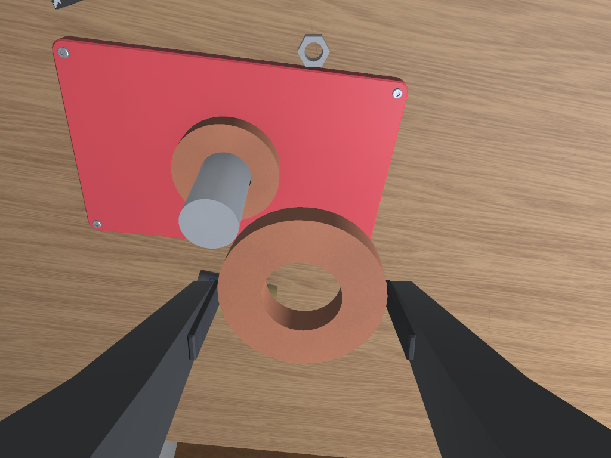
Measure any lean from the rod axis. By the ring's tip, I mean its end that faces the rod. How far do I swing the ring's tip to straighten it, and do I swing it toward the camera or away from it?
9°, toward the camera
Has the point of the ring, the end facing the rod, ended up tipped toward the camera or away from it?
Away from it
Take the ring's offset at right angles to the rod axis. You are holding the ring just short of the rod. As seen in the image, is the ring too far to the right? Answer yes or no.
Yes
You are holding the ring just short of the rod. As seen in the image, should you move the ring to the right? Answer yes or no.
No
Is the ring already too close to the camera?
Yes
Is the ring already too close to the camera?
Yes
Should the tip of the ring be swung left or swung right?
It should be swung left.
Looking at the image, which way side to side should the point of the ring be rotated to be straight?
Left
